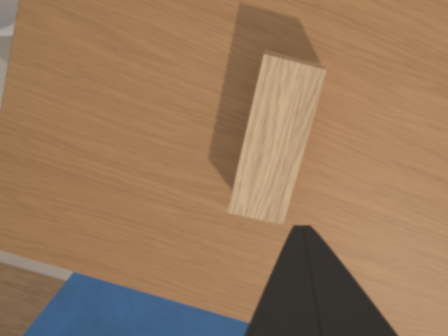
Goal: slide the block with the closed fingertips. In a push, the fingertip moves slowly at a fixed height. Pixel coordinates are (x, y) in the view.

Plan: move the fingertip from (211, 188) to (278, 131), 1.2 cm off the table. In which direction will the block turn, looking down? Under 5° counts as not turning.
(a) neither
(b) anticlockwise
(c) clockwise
b
